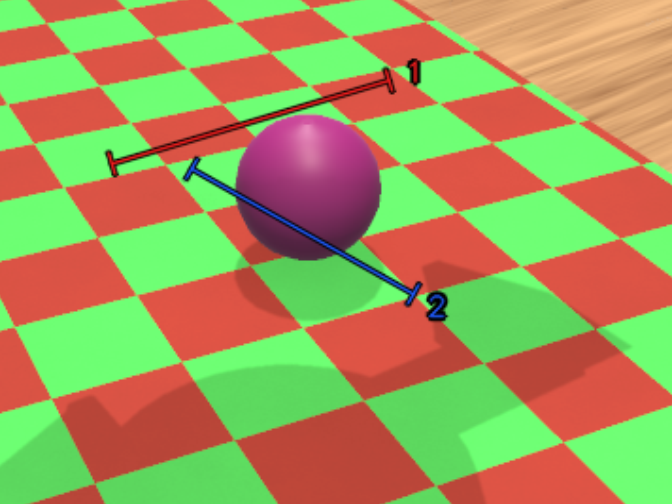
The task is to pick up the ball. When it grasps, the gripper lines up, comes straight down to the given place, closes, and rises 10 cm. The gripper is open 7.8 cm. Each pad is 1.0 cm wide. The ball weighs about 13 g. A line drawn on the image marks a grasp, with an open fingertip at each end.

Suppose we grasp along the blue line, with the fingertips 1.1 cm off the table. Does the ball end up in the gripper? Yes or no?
Yes
